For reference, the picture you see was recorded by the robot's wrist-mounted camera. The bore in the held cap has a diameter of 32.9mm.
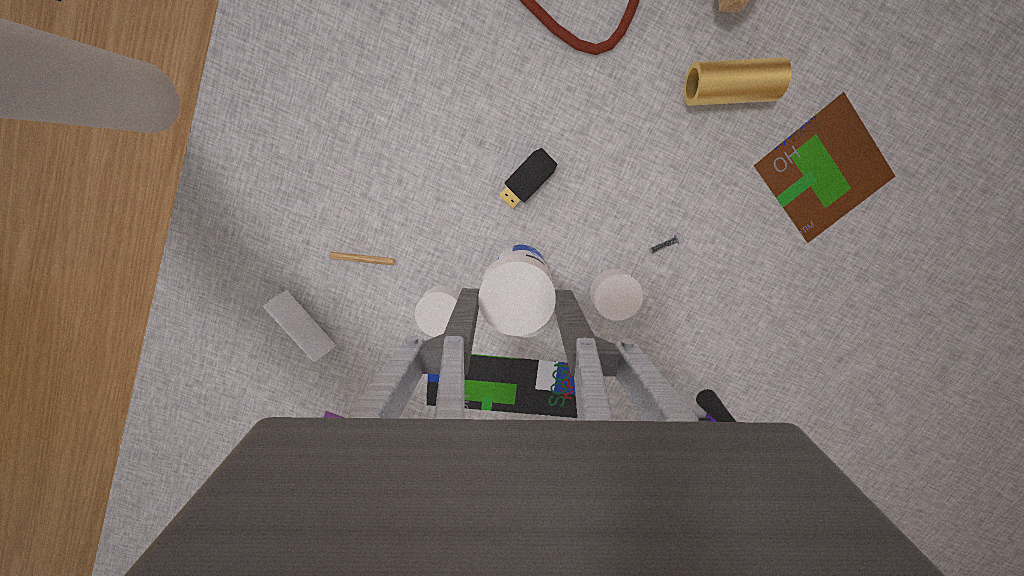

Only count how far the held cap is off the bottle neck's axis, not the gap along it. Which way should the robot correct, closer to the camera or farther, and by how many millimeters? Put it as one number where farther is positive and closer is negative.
+14.2 mm

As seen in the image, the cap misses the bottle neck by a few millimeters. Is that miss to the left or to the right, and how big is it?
To the left, 4.1 mm

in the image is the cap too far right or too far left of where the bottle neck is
too far left
